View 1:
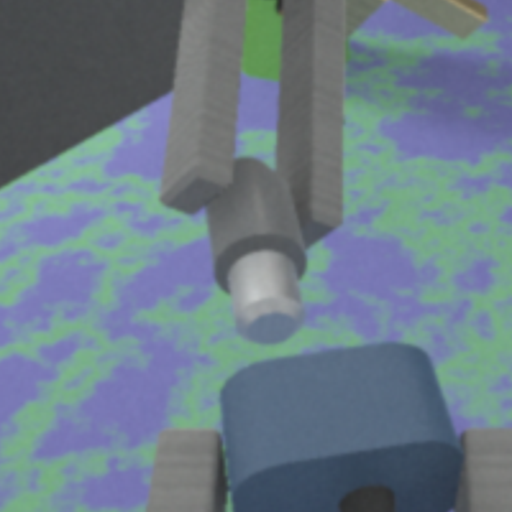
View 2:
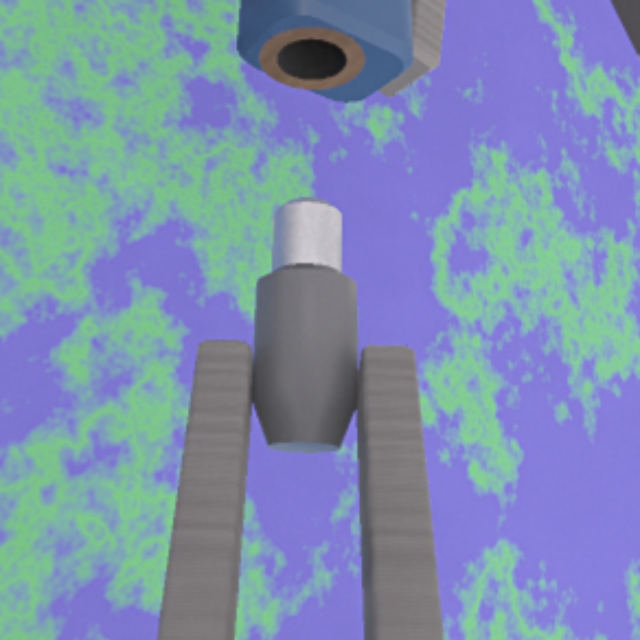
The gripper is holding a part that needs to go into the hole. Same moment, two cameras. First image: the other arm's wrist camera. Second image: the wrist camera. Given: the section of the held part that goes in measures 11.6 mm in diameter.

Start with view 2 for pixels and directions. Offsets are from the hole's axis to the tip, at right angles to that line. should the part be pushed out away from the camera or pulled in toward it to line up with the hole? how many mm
pulled in toward the camera, 12 mm
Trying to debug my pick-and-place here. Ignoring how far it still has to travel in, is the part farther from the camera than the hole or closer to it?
Farther
